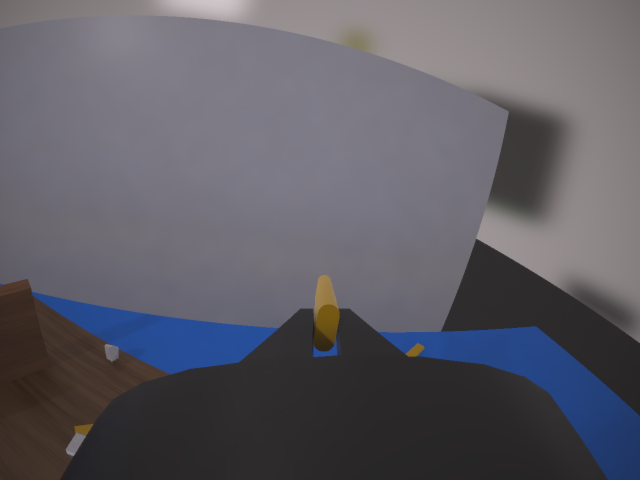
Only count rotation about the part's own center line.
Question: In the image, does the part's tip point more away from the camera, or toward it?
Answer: Away

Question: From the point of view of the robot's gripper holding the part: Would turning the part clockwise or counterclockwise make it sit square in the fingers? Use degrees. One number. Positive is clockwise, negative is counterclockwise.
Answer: -9.4
